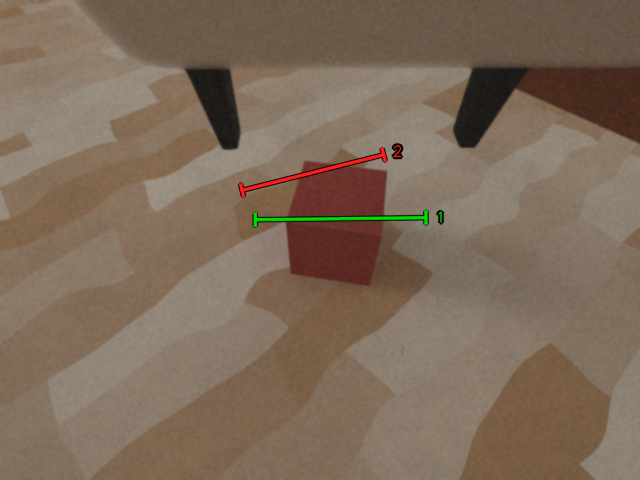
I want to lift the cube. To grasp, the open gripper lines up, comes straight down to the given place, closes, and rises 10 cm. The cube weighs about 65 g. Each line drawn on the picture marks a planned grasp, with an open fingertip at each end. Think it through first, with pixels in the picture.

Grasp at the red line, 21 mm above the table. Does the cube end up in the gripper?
Open fingertips: (242, 190) and (383, 154)
Way in: clear.
Between the pads: nothing. They close 4 mm to the side of it.
Answer: No
